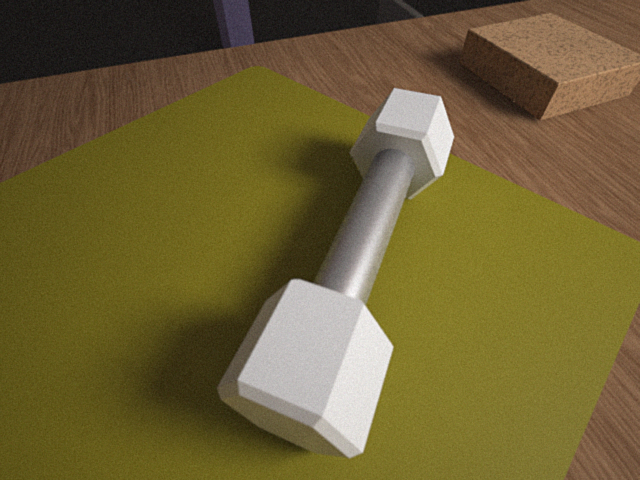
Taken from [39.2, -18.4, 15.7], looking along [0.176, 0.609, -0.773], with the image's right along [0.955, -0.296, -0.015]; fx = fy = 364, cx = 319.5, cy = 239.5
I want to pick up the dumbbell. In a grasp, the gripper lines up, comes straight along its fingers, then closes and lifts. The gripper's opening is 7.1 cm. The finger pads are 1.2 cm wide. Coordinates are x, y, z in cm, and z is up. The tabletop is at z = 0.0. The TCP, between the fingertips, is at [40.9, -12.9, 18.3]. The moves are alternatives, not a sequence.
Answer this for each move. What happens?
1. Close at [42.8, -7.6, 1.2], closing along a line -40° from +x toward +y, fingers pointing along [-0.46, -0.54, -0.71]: It's held firmly, and lifts cleanly.
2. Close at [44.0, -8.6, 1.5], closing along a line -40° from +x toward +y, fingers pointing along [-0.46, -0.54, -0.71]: It's held firmly, and lifts cleanly.
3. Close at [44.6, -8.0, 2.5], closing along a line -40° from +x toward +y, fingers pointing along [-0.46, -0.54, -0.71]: It's held firmly, and lifts cleanly.
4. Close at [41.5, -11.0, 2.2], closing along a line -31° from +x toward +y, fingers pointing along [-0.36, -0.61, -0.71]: It swings in the fingers, since they grip too far from its center of mass.
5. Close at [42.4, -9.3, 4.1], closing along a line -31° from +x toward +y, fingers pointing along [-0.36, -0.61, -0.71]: The fingers miss it, and close on air.
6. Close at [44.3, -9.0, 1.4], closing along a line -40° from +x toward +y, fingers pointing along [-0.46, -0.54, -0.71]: It's held firmly, and lifts cleanly.
